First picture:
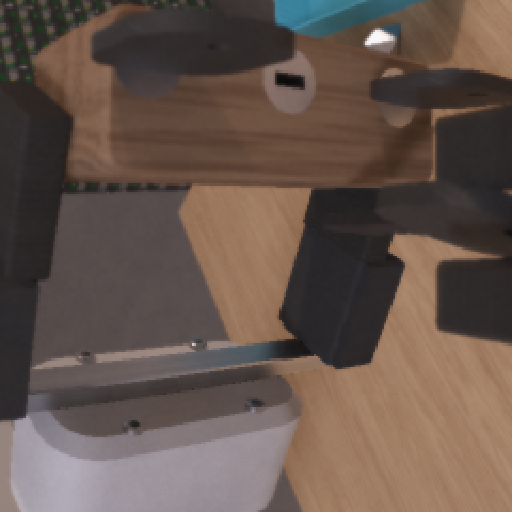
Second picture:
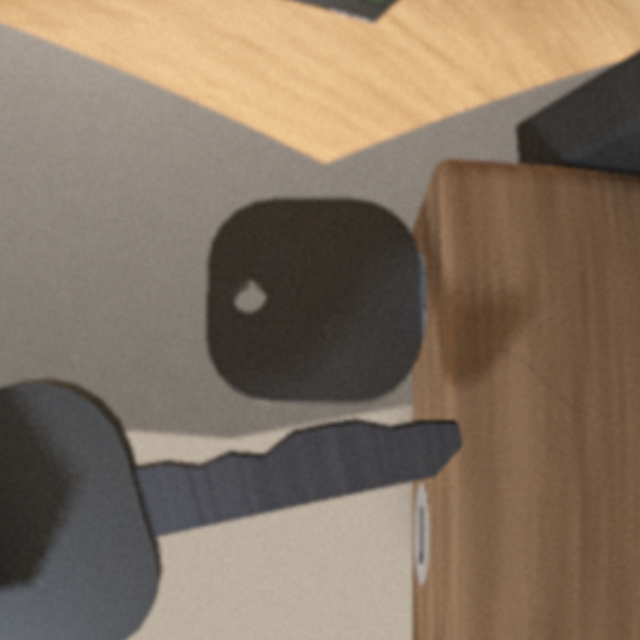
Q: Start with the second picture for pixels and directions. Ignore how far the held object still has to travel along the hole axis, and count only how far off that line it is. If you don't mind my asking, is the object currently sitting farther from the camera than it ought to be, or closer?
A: closer
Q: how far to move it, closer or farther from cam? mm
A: farther, 27 mm
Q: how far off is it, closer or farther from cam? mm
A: closer, 27 mm
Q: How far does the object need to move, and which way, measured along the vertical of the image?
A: 11 mm toward the bottom
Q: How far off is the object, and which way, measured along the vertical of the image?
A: 11 mm toward the top
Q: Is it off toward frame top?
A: Yes
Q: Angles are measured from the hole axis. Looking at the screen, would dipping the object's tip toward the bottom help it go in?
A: Yes
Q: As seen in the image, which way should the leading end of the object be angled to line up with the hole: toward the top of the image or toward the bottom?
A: bottom
